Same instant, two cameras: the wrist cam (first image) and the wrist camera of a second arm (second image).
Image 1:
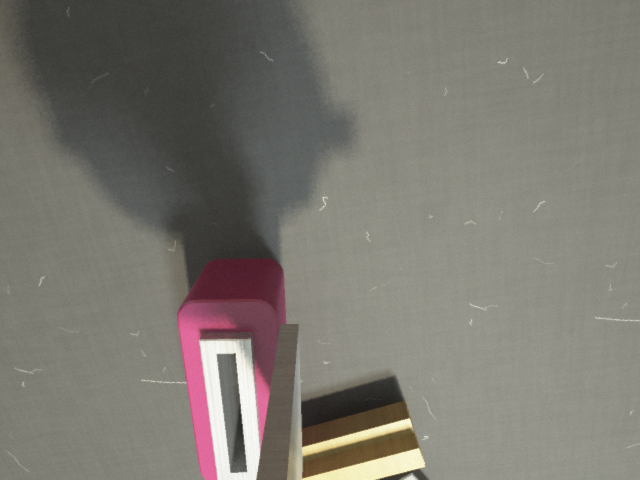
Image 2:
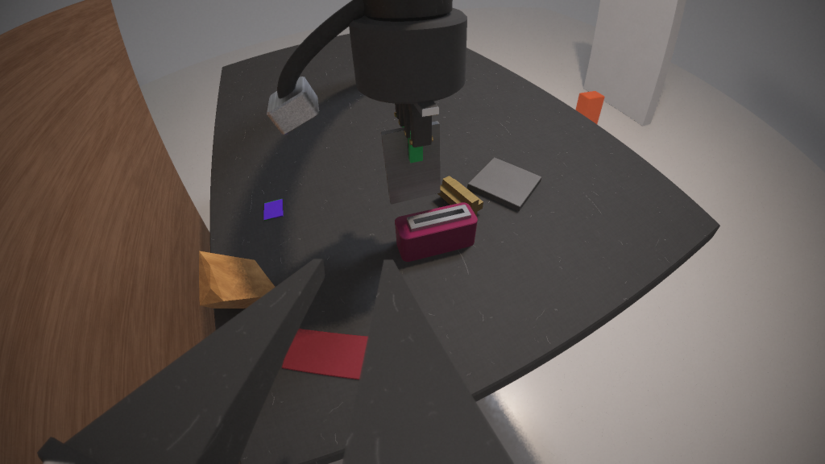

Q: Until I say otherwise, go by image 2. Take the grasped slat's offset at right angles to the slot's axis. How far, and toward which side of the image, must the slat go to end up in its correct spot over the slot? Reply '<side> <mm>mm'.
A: right 23.2mm
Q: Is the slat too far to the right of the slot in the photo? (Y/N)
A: N
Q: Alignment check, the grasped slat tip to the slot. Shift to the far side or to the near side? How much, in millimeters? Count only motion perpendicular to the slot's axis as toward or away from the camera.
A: Near side, 14.7 mm
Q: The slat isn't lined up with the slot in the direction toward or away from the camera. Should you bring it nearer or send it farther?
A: Nearer
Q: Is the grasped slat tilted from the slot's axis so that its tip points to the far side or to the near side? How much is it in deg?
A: 0°
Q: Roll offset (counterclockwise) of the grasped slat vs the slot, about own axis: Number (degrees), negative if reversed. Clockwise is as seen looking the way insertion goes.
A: 0
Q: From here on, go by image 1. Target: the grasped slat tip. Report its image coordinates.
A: (292, 397)
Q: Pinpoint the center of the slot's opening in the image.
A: (232, 416)
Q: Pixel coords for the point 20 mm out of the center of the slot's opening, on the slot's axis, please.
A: (220, 467)
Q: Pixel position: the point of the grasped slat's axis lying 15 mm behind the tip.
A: (289, 435)
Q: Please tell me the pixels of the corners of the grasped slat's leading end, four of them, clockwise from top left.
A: (280, 323), (298, 323), (302, 461), (286, 462)
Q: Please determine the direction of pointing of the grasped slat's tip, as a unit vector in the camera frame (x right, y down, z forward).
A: [-0.01, -0.32, 0.95]
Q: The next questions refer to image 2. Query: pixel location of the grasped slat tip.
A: (415, 197)
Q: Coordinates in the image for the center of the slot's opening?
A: (439, 216)
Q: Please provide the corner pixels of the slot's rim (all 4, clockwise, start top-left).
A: (413, 219), (462, 208), (464, 212), (414, 224)
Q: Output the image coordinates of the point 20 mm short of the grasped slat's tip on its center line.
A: (414, 180)
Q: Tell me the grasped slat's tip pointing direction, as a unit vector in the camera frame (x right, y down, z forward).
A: [0.06, 0.68, 0.73]
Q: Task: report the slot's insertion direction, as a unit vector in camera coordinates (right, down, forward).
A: [0.03, 0.69, 0.73]
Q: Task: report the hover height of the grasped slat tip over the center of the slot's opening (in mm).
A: 11.3 mm
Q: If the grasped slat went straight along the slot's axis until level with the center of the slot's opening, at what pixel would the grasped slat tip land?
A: (415, 205)
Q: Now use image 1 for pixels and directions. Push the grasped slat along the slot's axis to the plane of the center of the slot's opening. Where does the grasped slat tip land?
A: (294, 372)
